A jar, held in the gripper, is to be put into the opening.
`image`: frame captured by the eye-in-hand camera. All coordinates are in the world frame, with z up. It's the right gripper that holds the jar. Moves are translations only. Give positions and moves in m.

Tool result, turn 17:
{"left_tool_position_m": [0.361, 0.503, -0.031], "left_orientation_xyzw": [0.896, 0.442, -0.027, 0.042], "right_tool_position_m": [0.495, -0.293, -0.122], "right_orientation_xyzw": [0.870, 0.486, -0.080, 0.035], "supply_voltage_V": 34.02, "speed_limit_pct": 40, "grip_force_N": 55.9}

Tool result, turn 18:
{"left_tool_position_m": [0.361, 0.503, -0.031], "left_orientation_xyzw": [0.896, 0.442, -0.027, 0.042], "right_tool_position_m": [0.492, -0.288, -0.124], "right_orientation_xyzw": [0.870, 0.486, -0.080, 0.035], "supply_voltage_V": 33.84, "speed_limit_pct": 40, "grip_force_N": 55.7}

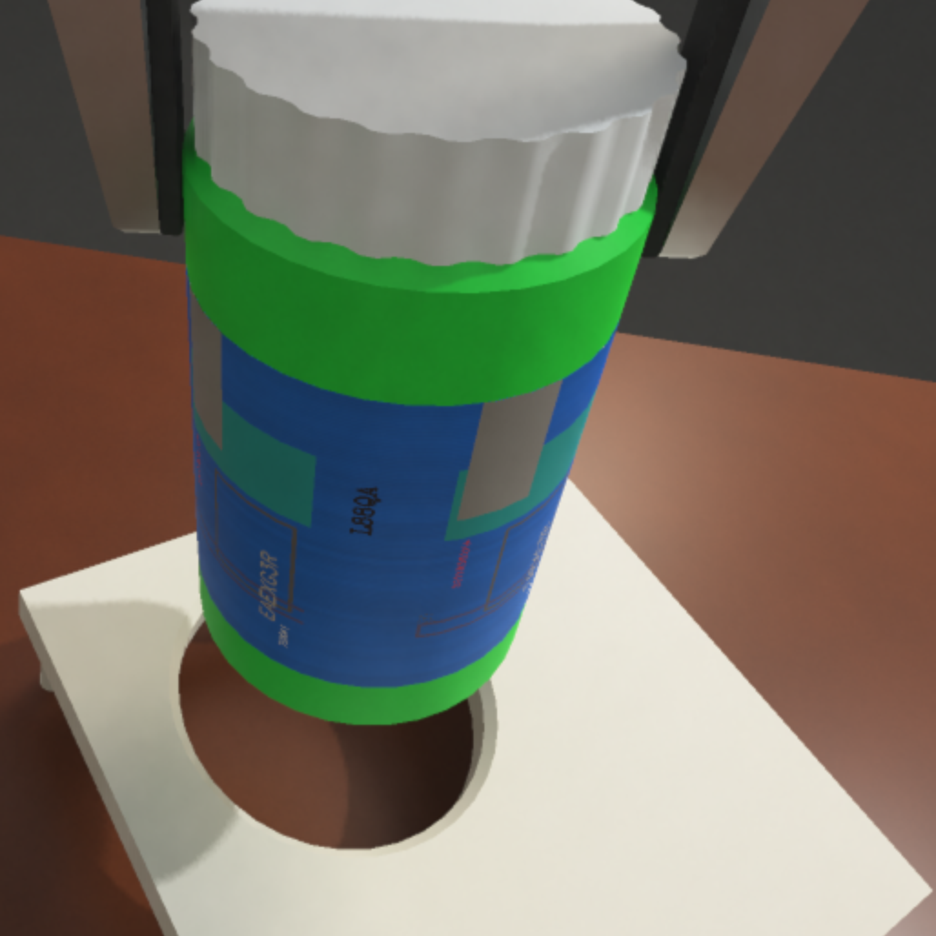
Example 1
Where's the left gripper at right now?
[0.361, 0.503, -0.031]
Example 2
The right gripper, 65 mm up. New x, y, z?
[0.492, -0.288, -0.059]
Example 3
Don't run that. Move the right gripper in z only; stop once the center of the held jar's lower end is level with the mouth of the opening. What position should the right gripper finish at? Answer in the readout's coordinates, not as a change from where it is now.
[0.492, -0.288, -0.159]
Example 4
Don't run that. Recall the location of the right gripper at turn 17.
[0.495, -0.293, -0.122]
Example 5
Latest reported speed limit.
40%
